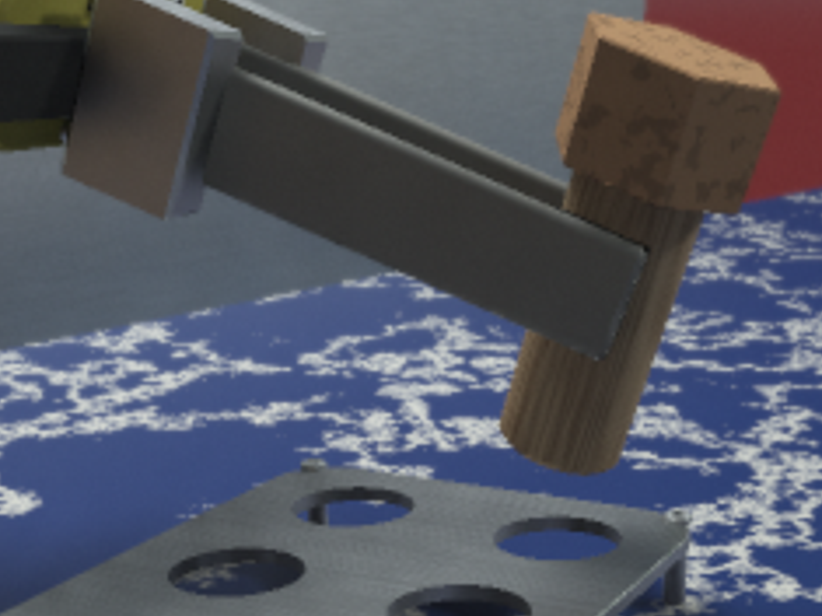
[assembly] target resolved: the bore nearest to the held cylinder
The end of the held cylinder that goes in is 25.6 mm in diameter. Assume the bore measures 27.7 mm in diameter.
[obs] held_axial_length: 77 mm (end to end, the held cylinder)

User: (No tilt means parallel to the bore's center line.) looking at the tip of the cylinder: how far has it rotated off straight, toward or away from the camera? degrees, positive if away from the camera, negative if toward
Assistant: +7°

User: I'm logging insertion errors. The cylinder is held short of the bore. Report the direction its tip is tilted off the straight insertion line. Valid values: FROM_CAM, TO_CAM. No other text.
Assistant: FROM_CAM

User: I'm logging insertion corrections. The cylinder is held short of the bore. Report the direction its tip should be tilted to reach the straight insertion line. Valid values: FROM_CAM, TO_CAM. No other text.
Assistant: TO_CAM

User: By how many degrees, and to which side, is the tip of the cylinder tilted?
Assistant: 16° to the left

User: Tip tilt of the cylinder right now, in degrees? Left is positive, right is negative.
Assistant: +16°

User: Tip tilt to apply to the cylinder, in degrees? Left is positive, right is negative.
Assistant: -16°
